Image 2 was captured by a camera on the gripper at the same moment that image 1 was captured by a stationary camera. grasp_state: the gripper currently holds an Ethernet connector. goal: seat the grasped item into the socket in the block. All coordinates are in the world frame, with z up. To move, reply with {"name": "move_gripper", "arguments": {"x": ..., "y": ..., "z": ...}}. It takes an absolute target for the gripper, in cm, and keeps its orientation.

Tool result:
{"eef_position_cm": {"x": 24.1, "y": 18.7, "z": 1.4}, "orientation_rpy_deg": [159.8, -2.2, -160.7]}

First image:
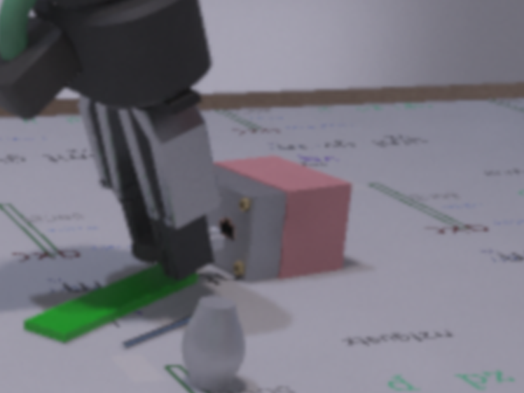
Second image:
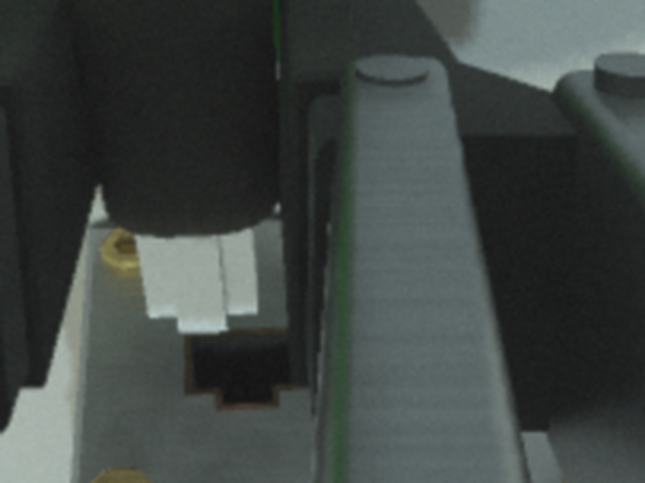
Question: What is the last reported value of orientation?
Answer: [159.8, -2.2, -160.7]
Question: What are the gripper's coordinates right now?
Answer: {"x": 24.1, "y": 18.7, "z": 1.4}
